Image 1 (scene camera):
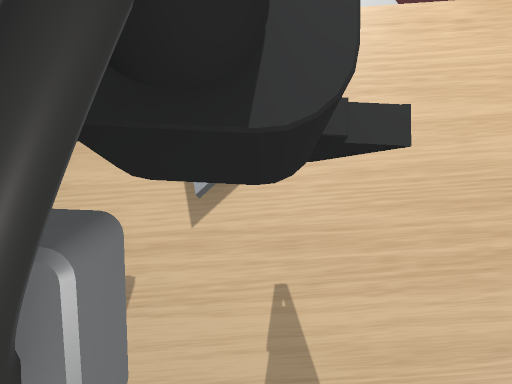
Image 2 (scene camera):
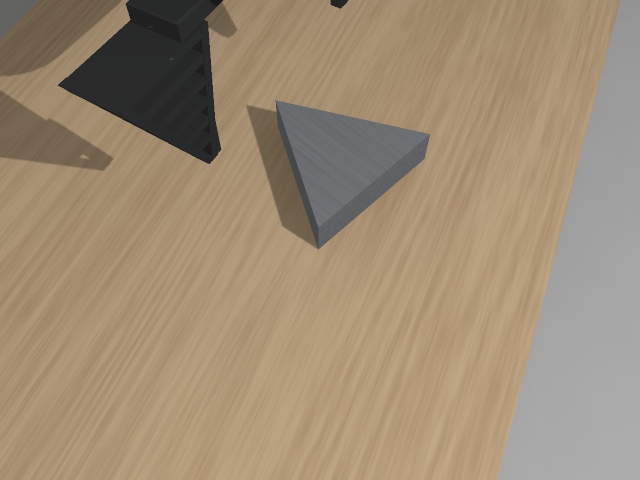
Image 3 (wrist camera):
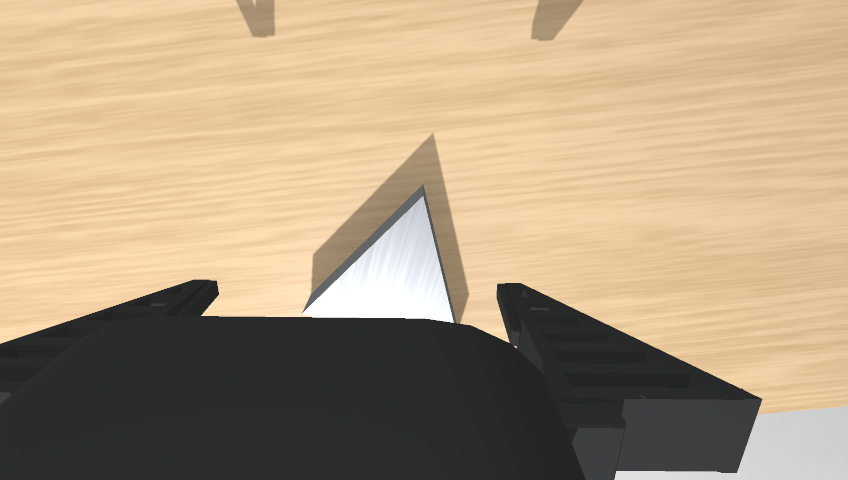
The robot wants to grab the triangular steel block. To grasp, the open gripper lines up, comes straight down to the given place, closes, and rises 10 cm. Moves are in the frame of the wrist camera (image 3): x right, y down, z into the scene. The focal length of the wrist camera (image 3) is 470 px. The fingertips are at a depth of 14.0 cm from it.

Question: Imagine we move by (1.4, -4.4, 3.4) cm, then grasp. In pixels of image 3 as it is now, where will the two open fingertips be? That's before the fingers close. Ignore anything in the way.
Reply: (296, 160) and (519, 163)

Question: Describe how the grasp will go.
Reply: The fingers miss it, and close on air.

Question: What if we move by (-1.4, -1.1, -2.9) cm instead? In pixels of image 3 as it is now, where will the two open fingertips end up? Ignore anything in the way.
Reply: (106, 253) and (455, 257)

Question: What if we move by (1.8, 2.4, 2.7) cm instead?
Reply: (302, 345) and (534, 347)

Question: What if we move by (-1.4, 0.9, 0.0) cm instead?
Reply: (171, 318) and (449, 321)
